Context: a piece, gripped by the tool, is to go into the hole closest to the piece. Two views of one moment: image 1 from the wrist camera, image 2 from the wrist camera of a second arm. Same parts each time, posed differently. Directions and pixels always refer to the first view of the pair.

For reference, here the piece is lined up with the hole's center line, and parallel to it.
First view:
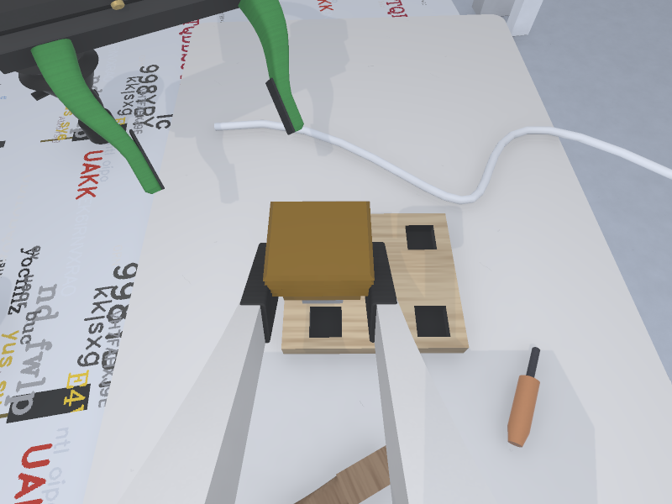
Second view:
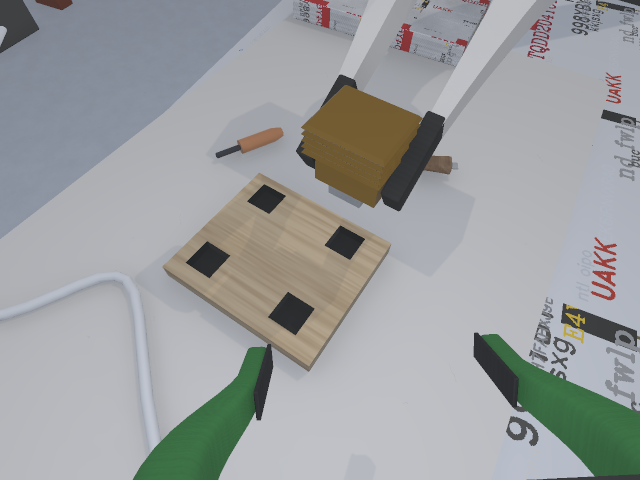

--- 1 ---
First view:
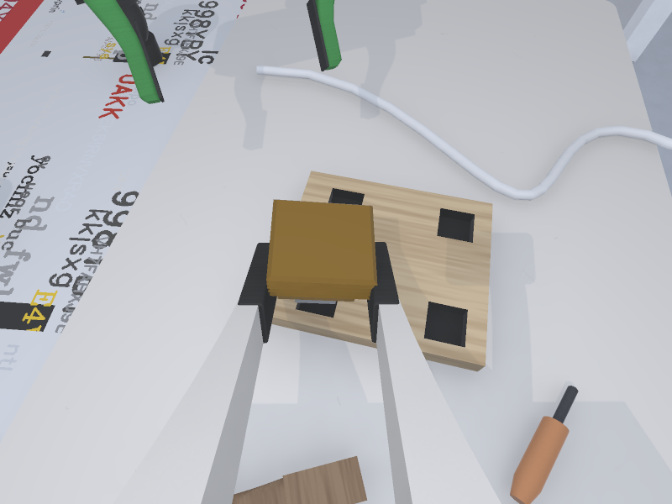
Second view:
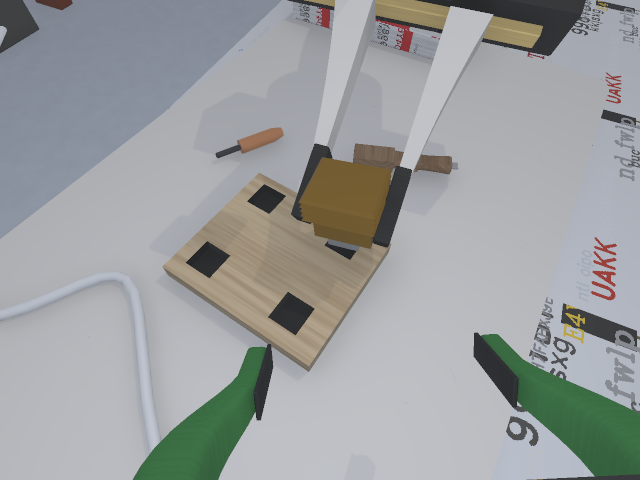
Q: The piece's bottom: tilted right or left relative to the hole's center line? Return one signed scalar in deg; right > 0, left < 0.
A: -6.6
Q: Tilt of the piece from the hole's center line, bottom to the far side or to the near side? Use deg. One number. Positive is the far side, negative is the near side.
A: 2.0
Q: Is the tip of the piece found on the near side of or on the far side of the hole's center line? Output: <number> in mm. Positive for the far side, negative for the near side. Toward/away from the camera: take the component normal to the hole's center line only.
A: 1.4
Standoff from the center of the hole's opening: 8.4 mm
